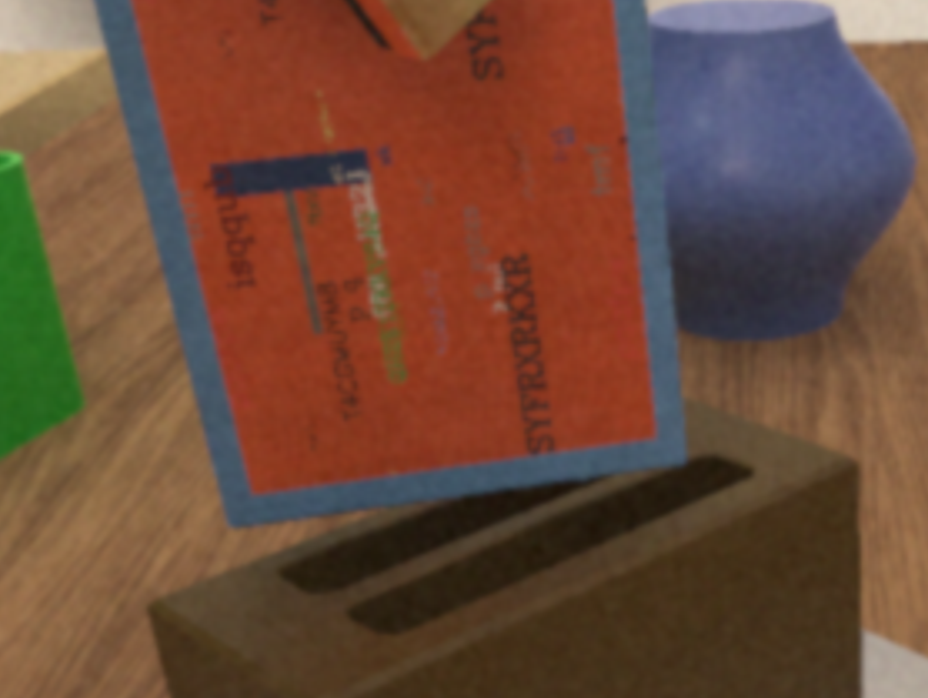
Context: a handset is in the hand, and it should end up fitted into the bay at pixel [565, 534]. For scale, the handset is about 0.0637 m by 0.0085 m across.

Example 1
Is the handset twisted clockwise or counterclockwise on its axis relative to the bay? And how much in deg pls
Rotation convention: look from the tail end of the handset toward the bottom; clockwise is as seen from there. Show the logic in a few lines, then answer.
Across its bottom, its midline runs from (233, 517) to (680, 453)
Matched to the bay, that would run from (266, 571) to (629, 411)
So it's rolled about 33° clockwise
=> Clockwise, 33°

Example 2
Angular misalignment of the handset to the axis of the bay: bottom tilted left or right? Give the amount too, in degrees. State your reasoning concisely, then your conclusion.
Bottom at (462, 484)
50 mm back along its center line: (402, 131)
If it were straight, that would be at (410, 126)
The difference has a component of 8.5 px left
At about 8.08 px/mm, that's 8.5 / 8.08 = 1.1 mm
Its tail end leans asin(1.1 / 50) = 1° that way, so its bottom points right
=> Right, 1°

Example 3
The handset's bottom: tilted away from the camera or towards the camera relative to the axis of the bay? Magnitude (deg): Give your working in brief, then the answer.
If it were straight, the handset would be seen about 66° from end-on
It's seen about 64° from end-on
Its tail end leans 66 - 64 = 2° towards the camera, so its bottom points away from the camera
=> Away, 2°

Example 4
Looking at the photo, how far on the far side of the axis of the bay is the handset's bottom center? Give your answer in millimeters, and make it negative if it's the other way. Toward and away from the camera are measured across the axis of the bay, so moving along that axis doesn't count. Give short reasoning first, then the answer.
Bottom at (462, 484), bay at (565, 534)
Gap along the axis ≈ 7.1 mm
Pushed straight in, it lands at (468, 529)
Its miss has a component of 15.9 px away from the camera
Scale that way ≈ 3.06 px/mm
Offset = 15.9 / 3.06 = 5.2 mm
=> 5.2

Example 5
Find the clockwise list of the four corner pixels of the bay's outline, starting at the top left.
(337, 608), (708, 450), (762, 470), (388, 638)

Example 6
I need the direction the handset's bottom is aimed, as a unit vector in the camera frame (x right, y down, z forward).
[0.04, 0.85, 0.53]

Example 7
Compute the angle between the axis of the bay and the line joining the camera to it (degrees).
64°
